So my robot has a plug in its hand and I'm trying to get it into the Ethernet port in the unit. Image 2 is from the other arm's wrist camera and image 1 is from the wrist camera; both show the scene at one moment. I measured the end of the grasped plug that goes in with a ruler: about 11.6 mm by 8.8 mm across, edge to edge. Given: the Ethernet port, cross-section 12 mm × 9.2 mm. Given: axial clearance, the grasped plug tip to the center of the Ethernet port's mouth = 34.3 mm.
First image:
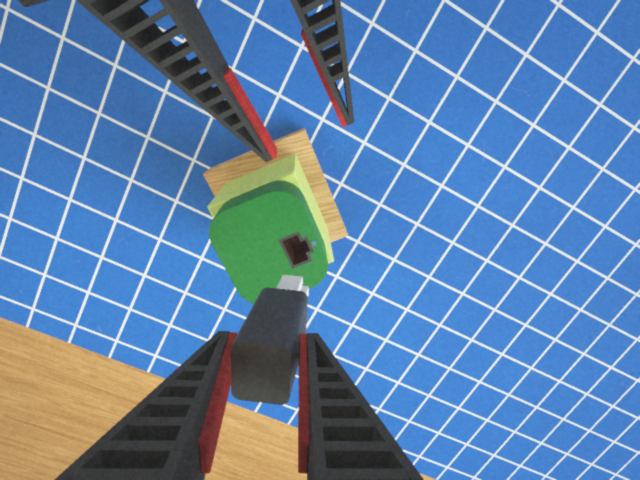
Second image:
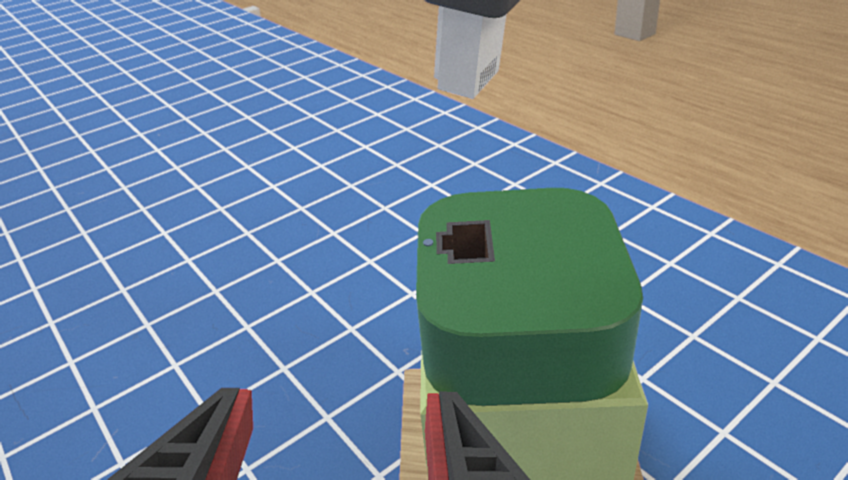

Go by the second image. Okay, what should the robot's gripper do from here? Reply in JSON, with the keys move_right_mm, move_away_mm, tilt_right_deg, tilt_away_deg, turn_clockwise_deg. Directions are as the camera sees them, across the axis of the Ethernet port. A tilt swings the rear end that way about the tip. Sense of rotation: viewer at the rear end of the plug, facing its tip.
{"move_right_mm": -1.0, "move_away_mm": -0.5, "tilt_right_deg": -7, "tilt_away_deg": 5, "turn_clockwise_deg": -25}
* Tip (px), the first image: (292, 291)
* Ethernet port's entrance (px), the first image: (295, 250)
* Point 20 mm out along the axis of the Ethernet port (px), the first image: (294, 270)
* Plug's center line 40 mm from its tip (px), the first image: (264, 363)
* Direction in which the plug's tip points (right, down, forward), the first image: [0.10, -0.32, 0.94]
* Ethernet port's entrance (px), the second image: (469, 241)
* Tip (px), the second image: (468, 80)
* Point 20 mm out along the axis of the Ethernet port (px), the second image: (466, 154)
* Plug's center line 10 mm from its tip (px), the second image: (474, 25)
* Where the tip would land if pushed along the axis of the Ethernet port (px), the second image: (474, 239)
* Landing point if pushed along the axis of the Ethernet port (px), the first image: (293, 252)
